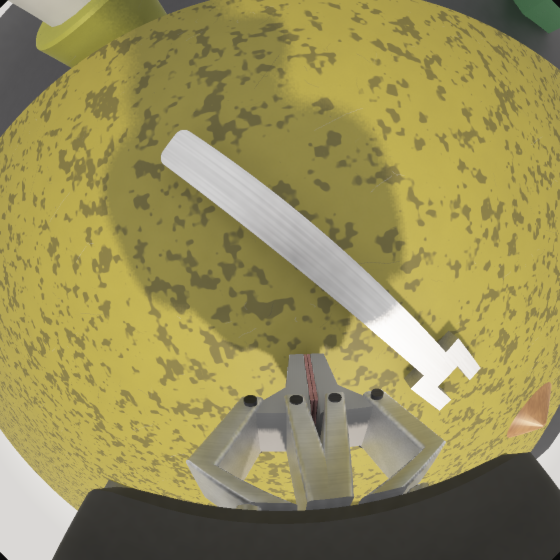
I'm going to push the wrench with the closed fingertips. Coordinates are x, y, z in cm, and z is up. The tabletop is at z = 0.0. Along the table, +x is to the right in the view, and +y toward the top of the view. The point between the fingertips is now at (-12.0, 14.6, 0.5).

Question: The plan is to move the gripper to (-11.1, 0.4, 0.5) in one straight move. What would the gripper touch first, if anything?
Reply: Nothing
